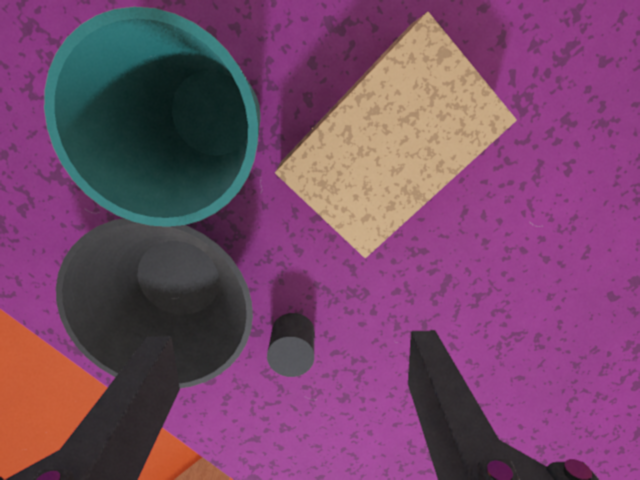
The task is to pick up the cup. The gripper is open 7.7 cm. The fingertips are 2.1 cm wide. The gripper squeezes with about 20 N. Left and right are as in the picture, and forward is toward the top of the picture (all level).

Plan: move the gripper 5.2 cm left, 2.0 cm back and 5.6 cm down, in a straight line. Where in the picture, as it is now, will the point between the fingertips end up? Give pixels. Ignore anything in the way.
(189, 325)

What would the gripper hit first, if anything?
Nothing
